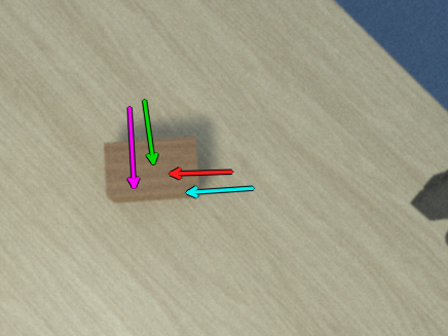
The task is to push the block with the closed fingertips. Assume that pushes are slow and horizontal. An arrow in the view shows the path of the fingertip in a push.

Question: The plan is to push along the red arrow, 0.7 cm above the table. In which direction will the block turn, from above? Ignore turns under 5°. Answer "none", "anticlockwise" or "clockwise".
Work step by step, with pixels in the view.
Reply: The push goes from (231, 171) to (171, 173).
In the view, it goes mostly left.
The center of mass is at (153, 171).
The push's line passes through the center of mass.
Pushing left, through the center of mass, slides it with almost no turn.
Answer: none
